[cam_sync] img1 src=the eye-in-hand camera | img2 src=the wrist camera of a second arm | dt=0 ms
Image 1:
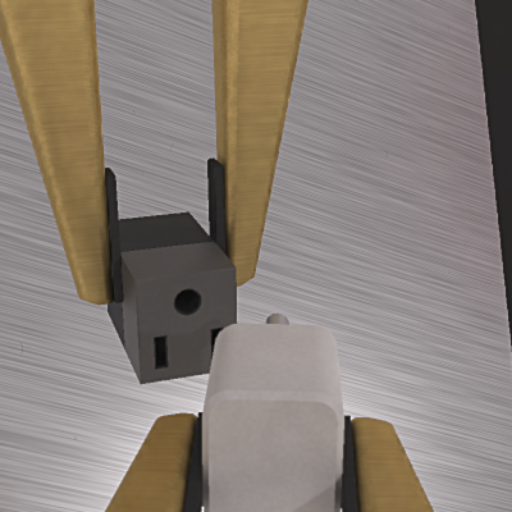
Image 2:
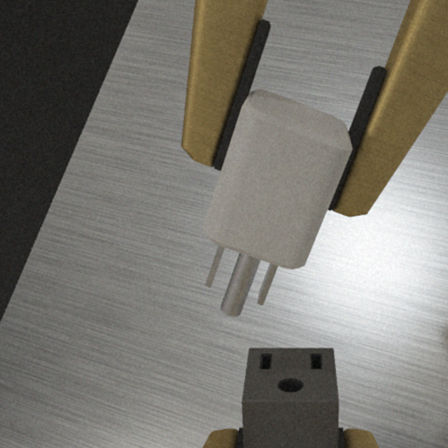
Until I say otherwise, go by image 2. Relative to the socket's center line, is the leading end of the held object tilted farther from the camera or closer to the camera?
Farther

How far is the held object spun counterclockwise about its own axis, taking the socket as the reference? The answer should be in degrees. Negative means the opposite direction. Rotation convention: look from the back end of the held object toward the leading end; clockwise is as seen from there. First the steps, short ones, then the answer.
Across its leading end, its midline runs from (203, 290) to (262, 310)
Matched to the socket, that would run from (202, 290) to (262, 310)
So it's rolled about 1° clockwise
=> -1

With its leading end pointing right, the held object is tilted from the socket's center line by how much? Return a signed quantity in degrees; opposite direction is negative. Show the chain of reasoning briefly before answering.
Leading end at (232, 300)
30 mm back along its center line: (276, 180)
If it were straight, that would be at (226, 171)
The difference has a component of 49.6 px right
At about 4.79 px/mm, that's 49.6 / 4.79 = 10.4 mm
Its back end leans asin(10.4 / 30) = 20° that way, so its leading end points left
=> -20

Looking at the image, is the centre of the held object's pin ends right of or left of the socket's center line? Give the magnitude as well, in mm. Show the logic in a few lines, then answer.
Leading end at (232, 300), socket at (290, 372)
Gap along the axis ≈ 20.2 mm
Pushed straight in, it lands at (236, 375)
Its miss has a component of 54.7 px left
Scale that way ≈ 4.11 px/mm
Offset = 54.7 / 4.11 = 13.3 mm
=> 13.3 mm left

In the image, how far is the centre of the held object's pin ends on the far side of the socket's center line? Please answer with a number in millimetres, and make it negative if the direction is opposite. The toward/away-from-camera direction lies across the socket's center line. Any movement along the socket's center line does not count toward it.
-1.0
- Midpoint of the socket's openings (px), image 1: (188, 326)
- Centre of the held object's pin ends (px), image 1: (276, 349)
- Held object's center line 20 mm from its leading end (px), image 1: (274, 397)
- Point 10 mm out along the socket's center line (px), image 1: (200, 346)
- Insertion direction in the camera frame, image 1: [-0.32, -0.32, 0.89]
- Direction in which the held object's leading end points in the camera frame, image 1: [0.02, -0.33, 0.94]
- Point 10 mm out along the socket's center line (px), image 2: (290, 336)
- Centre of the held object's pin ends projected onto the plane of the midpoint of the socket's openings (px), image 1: (246, 311)
